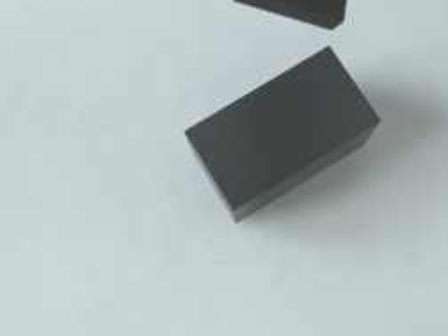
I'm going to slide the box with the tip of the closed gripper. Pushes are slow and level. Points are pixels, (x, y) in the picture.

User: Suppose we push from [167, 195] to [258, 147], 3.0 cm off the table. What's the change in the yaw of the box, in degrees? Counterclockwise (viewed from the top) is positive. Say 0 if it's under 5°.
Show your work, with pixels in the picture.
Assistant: In the picture, it goes mostly right.
The center of mass is at [280, 138].
The push's line passes through the center of mass.
Pushing right, through the center of mass, slides it with almost no turn.
Answer: 0
